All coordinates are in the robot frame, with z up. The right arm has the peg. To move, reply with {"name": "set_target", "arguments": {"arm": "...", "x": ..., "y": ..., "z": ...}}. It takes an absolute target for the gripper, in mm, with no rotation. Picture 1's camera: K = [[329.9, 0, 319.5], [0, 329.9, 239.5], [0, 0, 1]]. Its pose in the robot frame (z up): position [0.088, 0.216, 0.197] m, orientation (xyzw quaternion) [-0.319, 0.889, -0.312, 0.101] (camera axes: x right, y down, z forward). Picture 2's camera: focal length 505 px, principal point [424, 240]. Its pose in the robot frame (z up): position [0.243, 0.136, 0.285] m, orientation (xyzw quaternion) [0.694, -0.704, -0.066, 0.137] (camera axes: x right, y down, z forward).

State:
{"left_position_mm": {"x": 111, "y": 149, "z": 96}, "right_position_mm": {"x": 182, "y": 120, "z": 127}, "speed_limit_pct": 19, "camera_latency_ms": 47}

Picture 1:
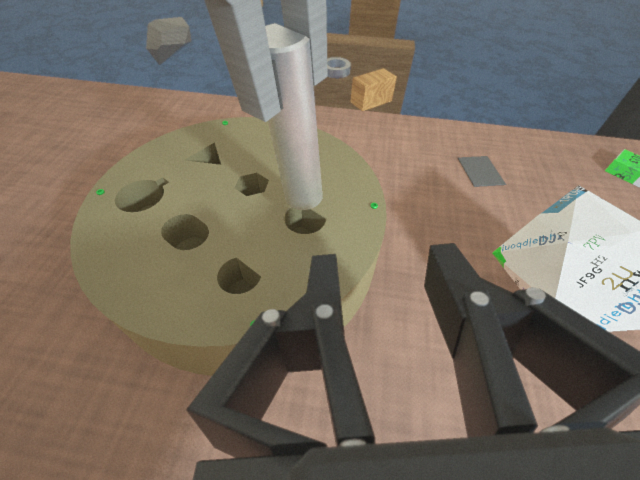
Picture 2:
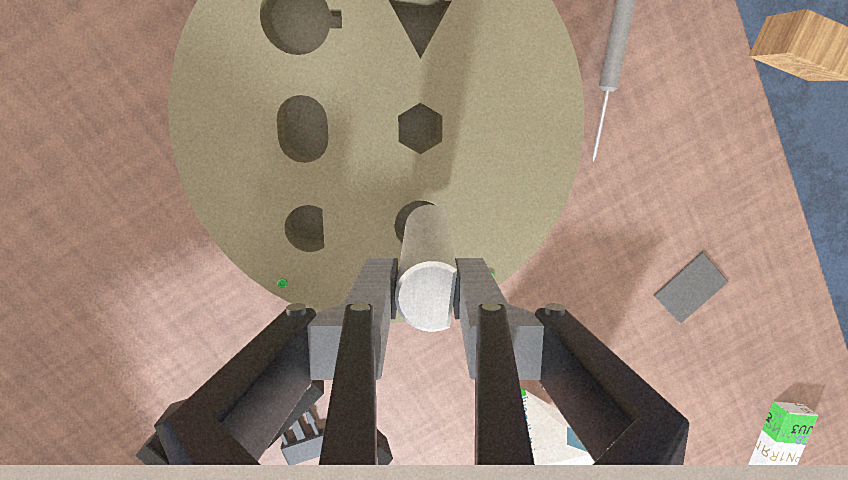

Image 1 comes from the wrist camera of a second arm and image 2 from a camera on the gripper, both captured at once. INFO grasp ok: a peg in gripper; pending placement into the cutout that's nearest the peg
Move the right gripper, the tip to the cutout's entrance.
{"name": "set_target", "arguments": {"arm": "right", "x": 179, "y": 123, "z": 113}}

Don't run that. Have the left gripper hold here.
{"name": "set_target", "arguments": {"arm": "left", "x": 111, "y": 149, "z": 96}}
